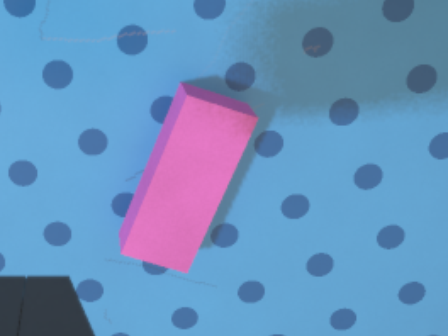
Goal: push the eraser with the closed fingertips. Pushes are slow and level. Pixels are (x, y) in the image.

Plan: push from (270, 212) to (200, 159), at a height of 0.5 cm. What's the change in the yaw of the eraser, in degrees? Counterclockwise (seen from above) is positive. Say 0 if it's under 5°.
19
